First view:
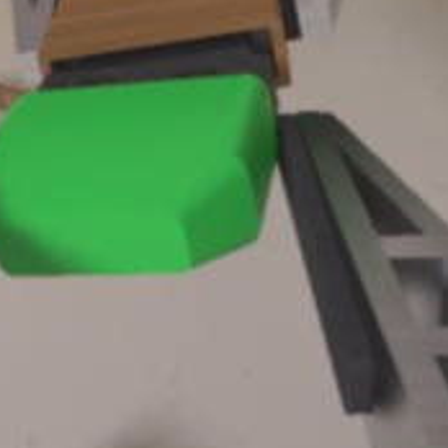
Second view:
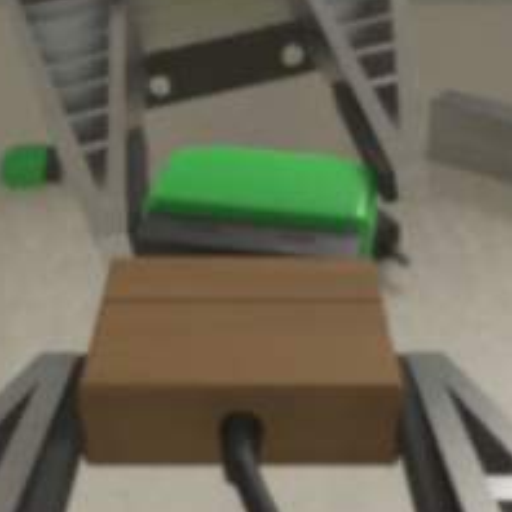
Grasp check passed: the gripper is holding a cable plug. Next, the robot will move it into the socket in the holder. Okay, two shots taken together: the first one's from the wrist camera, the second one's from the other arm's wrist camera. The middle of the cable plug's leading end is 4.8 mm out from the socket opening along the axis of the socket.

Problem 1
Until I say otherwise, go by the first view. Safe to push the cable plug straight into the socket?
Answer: No. Swing the cable plug's rear end 10° right and 3° closer to the camera, pivoting on its leading end. Then guide it straight in.

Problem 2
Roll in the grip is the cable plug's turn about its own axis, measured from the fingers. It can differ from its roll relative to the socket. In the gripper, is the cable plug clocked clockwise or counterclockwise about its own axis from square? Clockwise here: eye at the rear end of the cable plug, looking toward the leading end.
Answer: counterclockwise
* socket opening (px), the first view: (163, 69)
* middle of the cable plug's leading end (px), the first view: (160, 88)
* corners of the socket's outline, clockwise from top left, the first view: (48, 60), (270, 26), (280, 78), (61, 110)
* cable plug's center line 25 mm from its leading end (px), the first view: (99, 218)
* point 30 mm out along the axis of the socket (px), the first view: (143, 217)
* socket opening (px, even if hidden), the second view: (242, 293)
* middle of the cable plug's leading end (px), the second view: (242, 272)
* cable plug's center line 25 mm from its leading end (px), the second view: (273, 184)
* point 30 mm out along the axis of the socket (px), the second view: (243, 183)
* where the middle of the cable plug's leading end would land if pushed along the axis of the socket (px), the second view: (242, 293)
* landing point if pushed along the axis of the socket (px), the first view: (163, 69)
